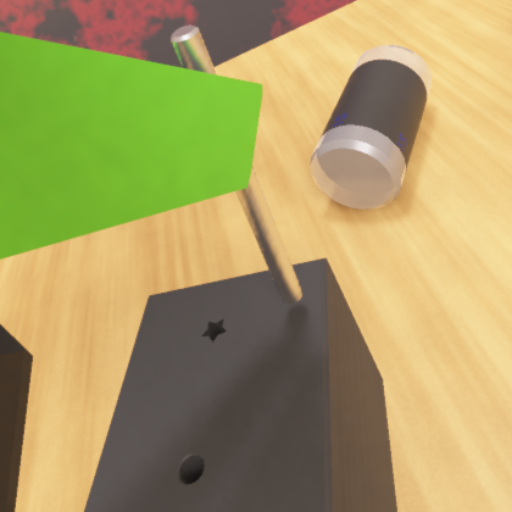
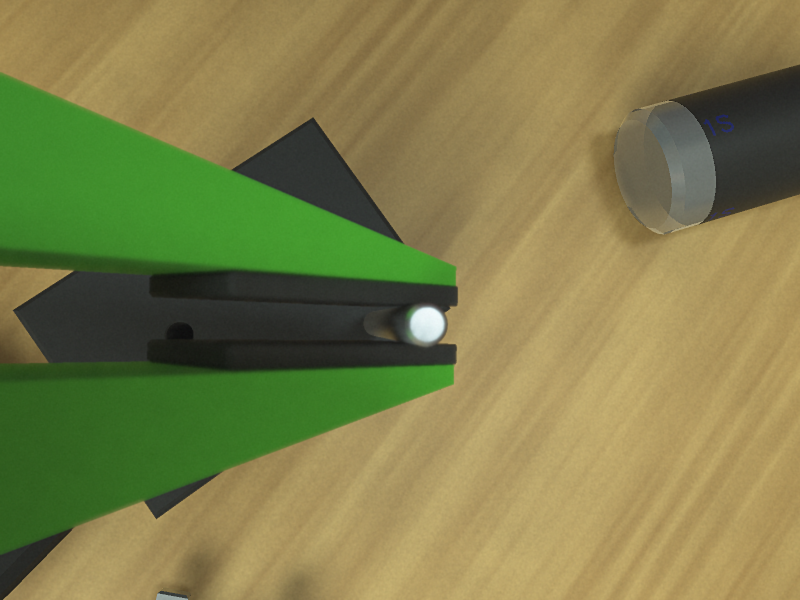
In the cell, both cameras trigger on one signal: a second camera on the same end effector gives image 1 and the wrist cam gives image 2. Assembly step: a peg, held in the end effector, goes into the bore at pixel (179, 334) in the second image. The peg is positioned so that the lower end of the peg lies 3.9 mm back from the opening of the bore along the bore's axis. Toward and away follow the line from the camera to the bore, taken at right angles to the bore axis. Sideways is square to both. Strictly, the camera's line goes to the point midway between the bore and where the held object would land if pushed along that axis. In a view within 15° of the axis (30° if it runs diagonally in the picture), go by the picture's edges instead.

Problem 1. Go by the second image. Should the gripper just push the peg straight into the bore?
No. Swing the peg's tail end 6 degrees up in the image, pivoting on its leading end. Shift the peg 33.8 mm left and 2.0 mm down in the image. Then push it straight in.
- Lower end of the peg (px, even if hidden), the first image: (292, 296)
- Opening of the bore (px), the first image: (191, 468)
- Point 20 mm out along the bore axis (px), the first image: (134, 395)
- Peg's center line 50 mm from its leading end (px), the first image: (204, 81)
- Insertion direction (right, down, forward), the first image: [0.40, 0.81, 0.43]
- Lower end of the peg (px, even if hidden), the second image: (375, 323)
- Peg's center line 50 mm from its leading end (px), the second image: (415, 324)
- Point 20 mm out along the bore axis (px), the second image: (156, 323)
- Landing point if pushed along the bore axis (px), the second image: (374, 325)
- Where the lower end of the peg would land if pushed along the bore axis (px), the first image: (299, 309)
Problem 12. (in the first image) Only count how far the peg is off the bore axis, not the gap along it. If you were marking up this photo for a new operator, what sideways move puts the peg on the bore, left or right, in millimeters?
Left, 30.8 mm
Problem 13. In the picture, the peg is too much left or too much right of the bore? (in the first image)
Too much right
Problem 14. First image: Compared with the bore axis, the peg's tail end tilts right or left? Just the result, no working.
Right
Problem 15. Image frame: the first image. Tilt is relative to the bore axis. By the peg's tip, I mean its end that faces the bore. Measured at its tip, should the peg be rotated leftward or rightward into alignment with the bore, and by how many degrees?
Rightward, 3°
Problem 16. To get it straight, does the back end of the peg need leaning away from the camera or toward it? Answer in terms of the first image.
Away from the camera
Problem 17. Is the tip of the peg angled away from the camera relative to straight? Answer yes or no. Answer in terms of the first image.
yes
